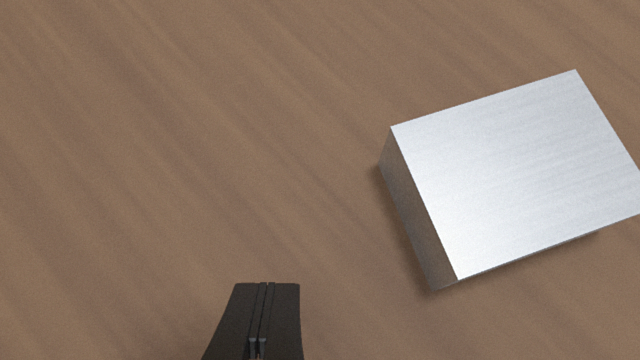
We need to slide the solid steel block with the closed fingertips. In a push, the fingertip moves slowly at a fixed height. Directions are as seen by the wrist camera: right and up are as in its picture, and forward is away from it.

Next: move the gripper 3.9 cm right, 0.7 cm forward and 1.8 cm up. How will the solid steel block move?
It slides along with almost no turn.

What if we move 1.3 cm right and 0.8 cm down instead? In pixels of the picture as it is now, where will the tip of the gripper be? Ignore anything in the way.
(325, 326)

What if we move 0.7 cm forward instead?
(271, 282)

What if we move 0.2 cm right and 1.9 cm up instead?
(275, 203)

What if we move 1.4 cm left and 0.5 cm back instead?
(198, 295)

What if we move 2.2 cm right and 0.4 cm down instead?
(365, 309)
